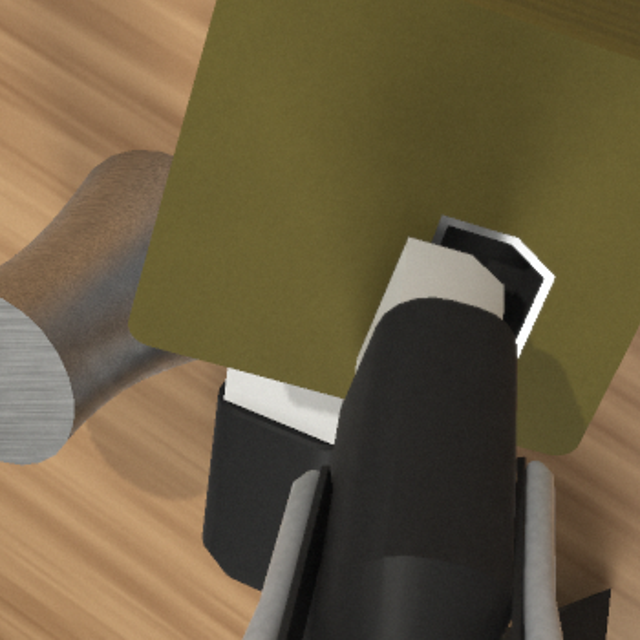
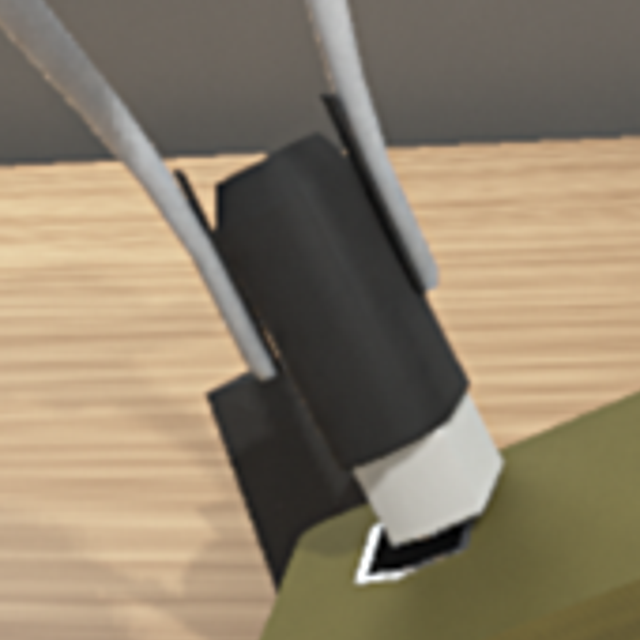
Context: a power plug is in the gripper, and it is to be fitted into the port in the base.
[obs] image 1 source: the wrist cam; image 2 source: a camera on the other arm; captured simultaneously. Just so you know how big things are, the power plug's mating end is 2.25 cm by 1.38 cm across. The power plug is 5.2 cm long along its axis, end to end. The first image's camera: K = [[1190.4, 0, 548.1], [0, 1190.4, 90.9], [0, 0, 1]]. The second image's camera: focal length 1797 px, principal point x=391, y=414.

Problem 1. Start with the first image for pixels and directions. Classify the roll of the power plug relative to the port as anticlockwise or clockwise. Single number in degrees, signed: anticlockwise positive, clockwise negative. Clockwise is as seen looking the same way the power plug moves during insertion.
-1

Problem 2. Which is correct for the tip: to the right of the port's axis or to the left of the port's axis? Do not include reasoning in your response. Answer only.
left

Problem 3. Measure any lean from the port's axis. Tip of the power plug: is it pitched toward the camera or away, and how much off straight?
Toward, 7°

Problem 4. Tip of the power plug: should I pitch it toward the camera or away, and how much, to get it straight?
Away, 7°

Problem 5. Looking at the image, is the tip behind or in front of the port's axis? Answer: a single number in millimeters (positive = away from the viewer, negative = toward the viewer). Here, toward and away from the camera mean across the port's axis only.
0
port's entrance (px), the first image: x=471, y=310
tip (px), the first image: x=433, y=312
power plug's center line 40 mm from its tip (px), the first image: x=405, y=589
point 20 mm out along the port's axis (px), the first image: x=465, y=415
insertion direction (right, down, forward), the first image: [-0.02, -0.45, 0.89]
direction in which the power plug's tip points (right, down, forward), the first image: [-0.01, -0.55, 0.83]
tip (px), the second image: x=448, y=506
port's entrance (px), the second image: x=419, y=532
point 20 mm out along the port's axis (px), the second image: x=353, y=404
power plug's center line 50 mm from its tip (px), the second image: x=275, y=173
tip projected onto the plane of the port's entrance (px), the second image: x=453, y=515
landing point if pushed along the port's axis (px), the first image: x=434, y=305
